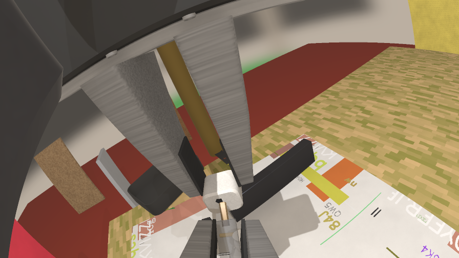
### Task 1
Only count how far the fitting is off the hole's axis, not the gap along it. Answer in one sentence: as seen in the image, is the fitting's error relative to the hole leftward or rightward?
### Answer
Its error is rightward.
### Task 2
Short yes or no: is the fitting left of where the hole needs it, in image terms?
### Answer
No
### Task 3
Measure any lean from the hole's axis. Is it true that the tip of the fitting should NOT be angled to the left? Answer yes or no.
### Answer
yes
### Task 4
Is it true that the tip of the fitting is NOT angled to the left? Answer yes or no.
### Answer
no
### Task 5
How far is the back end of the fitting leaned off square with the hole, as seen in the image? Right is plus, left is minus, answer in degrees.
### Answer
9.0°
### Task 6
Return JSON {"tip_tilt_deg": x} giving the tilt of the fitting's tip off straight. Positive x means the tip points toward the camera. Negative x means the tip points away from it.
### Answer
{"tip_tilt_deg": 36.2}
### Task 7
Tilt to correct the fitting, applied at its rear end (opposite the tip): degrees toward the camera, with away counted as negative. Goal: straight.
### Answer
36.2°
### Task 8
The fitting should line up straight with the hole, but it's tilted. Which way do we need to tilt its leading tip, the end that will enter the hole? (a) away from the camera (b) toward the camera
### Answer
a
